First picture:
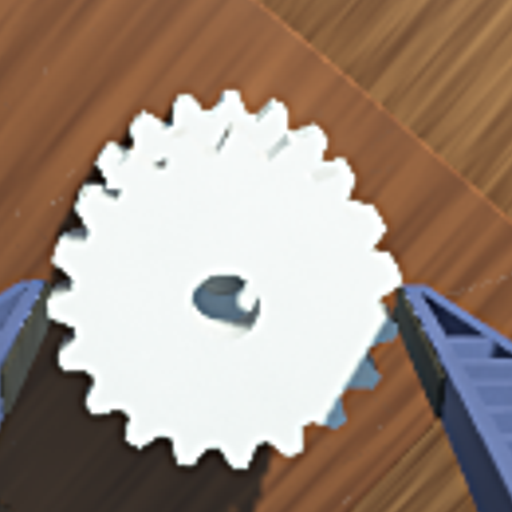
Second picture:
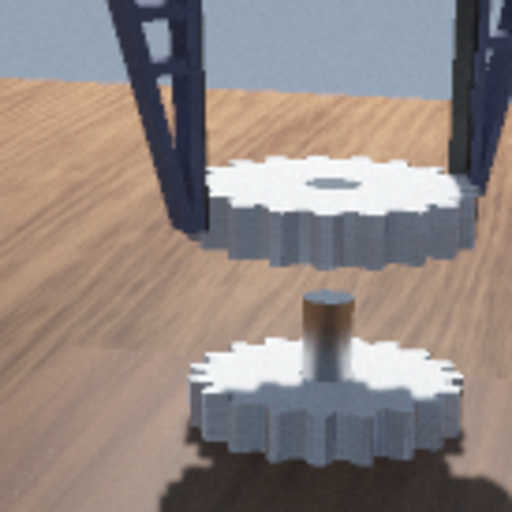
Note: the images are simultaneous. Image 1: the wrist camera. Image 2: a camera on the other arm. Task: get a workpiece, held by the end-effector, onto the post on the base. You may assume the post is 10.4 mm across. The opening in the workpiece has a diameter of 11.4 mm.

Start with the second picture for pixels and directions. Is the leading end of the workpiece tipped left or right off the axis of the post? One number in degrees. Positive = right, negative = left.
0
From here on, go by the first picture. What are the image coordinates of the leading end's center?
(223, 289)
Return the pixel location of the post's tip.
(222, 267)
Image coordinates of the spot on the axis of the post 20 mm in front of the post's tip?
(225, 301)
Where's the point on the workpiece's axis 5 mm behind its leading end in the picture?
(224, 298)
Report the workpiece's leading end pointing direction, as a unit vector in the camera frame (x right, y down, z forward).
[-0.02, -0.27, 0.96]
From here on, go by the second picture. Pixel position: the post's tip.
(328, 296)
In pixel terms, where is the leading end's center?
(331, 235)
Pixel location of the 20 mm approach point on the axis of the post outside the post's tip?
(331, 191)
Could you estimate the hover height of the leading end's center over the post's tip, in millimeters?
11.9
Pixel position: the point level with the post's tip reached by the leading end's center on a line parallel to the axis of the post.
(329, 297)
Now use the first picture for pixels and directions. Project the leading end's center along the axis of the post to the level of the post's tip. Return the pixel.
(222, 270)
